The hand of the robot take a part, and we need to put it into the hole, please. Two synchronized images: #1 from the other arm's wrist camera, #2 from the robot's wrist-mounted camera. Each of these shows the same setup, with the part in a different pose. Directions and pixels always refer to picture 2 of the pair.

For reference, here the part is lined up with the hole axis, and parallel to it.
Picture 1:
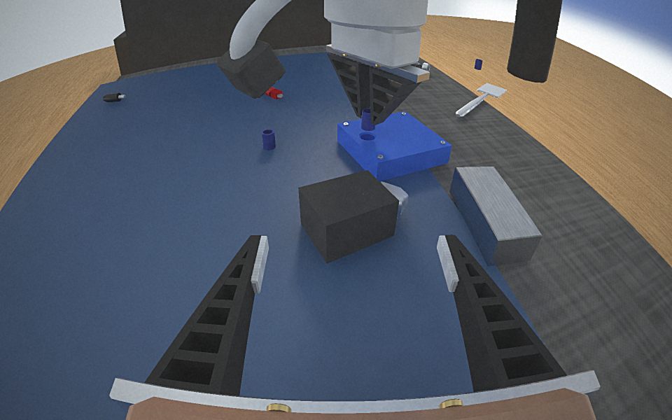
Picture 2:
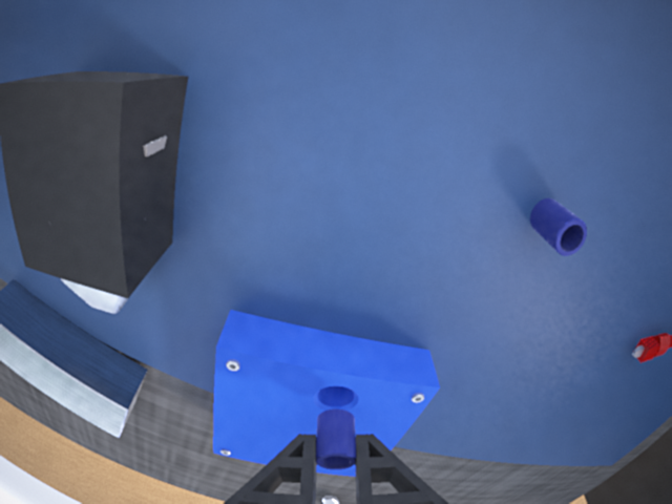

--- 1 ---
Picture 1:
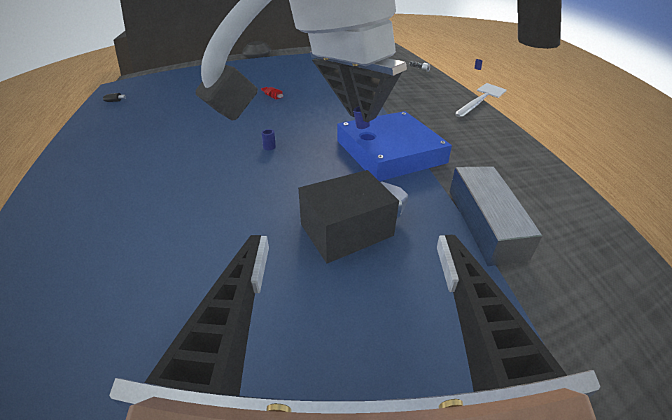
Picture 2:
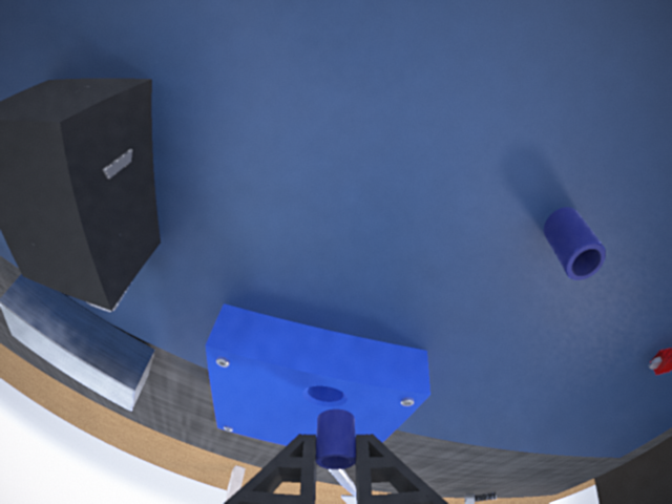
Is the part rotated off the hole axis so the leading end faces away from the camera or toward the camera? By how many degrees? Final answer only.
Away, 9°
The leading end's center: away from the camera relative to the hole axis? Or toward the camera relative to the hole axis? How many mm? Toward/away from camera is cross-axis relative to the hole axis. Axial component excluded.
Toward, 1.9 mm

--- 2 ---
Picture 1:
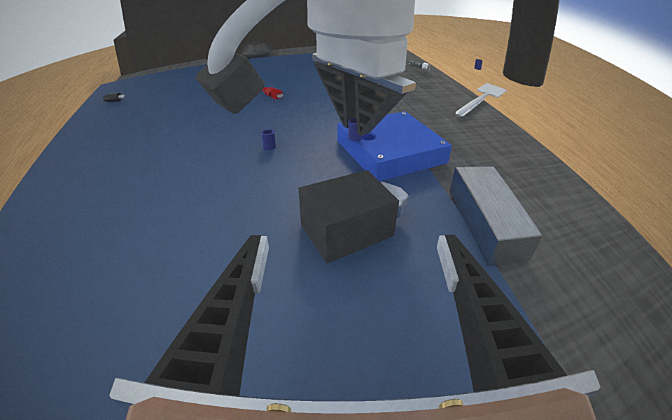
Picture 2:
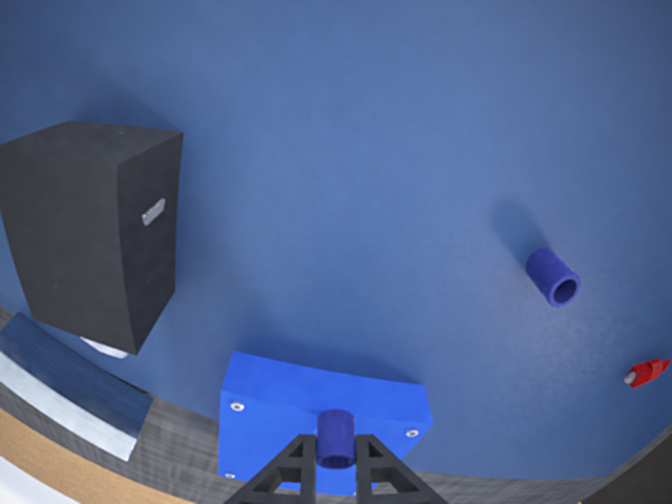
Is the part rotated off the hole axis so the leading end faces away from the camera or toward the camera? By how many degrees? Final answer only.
0°
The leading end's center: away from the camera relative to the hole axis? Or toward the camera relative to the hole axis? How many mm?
Toward, 13.7 mm

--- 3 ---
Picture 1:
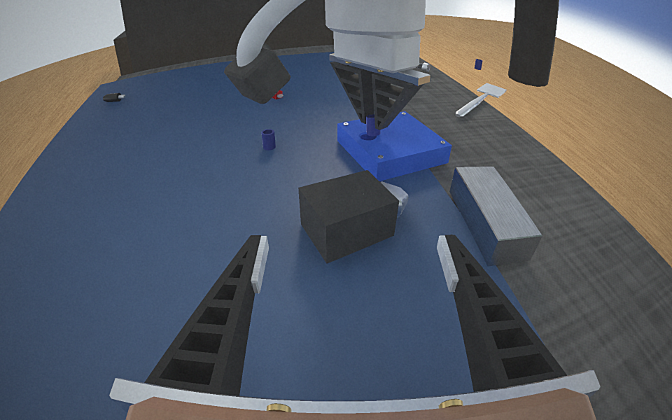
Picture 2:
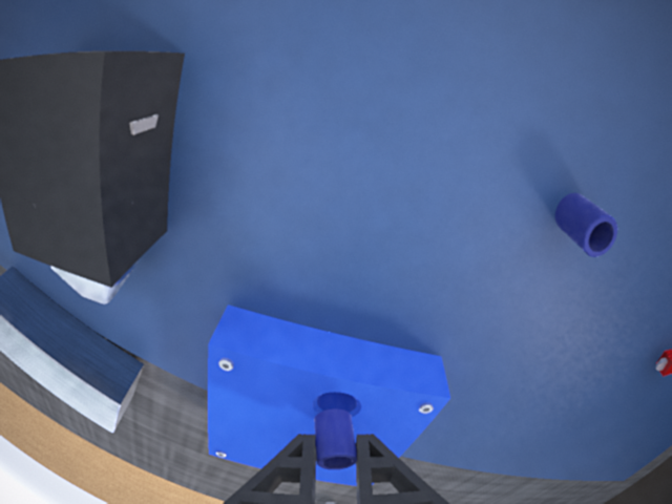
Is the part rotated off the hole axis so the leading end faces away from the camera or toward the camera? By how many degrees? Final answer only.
Toward, 1°
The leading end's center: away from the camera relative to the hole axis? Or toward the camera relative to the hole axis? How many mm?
Away, 5.6 mm

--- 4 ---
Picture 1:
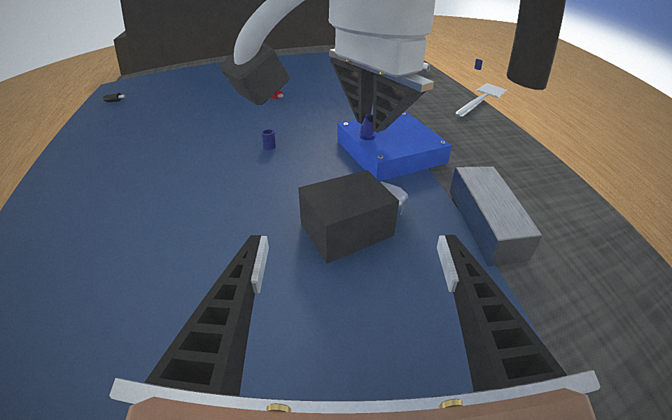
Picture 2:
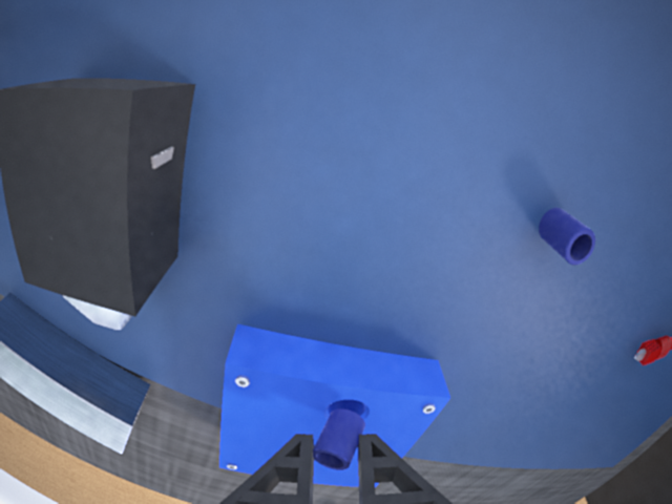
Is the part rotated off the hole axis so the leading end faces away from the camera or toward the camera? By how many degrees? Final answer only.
Away, 2°
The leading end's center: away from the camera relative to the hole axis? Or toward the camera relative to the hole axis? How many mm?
Toward, 1.7 mm
